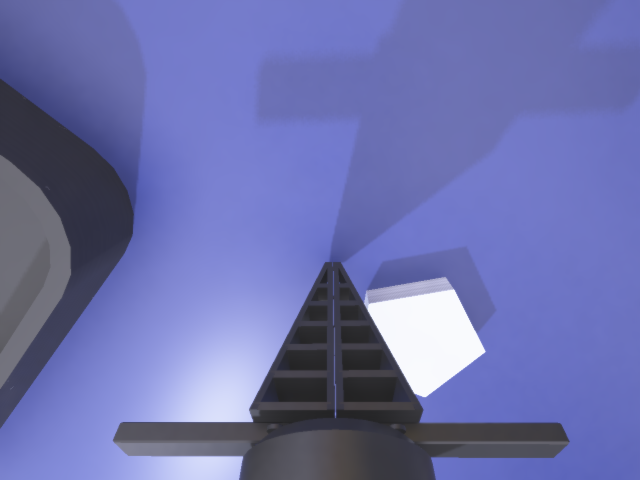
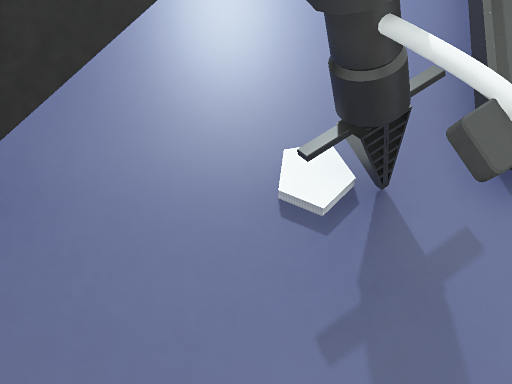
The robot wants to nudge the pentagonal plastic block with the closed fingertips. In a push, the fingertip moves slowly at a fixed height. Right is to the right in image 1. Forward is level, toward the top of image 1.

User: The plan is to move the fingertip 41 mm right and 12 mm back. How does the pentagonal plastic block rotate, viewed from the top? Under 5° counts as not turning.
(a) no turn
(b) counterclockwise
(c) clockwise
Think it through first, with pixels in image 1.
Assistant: The push goes from (332, 267) to (416, 291).
In image 1, it goes mostly right.
The center of mass is at (414, 336).
The push's line passes above the center of mass.
Pushing right, above the center of mass, turns it clockwise.
Answer: c

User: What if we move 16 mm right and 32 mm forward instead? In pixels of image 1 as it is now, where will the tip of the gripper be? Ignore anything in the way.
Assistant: (369, 203)

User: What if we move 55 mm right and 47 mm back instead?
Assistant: (438, 351)

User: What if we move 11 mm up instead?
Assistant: (333, 278)
